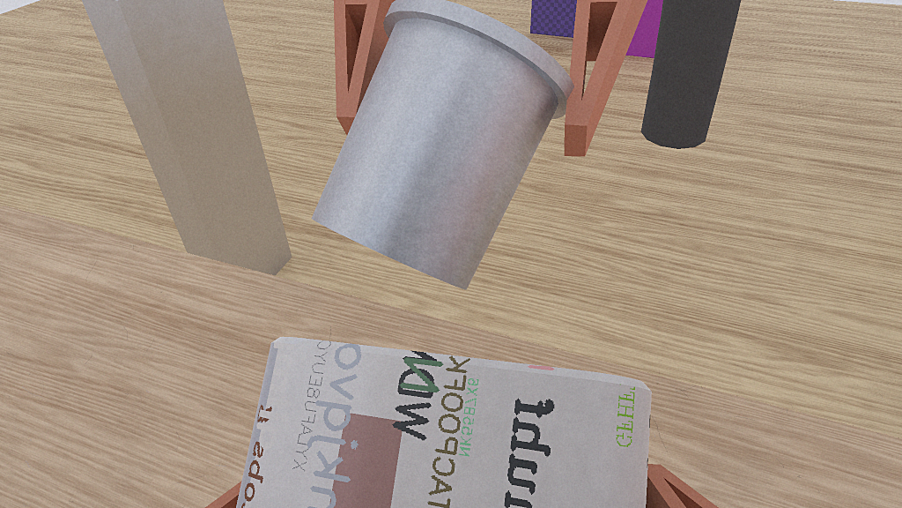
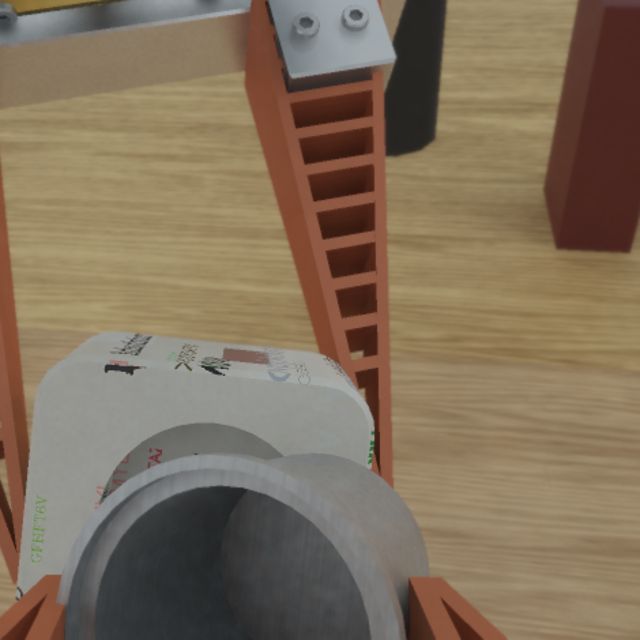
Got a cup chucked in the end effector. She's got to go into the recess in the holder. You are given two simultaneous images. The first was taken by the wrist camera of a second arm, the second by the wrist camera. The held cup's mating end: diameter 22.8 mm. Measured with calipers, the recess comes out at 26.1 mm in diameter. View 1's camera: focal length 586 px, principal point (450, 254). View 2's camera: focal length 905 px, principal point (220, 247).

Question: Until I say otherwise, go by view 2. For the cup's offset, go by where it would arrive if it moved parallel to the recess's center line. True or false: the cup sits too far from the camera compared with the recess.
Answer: False
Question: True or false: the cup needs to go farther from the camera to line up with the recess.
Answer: True
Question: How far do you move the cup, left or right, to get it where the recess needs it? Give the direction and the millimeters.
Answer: 12.3 mm left
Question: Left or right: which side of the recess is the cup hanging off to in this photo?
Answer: right
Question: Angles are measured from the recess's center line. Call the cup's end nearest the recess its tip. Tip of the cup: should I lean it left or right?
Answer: Left.
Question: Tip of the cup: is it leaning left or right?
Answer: Right.
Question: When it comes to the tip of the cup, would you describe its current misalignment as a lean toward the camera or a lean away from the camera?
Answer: Away
